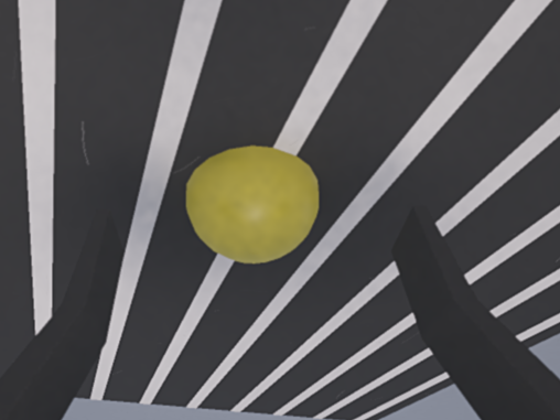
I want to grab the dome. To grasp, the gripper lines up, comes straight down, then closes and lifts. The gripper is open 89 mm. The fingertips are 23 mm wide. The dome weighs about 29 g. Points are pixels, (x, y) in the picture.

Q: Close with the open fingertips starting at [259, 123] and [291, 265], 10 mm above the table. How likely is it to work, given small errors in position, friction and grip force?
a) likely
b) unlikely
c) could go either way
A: a
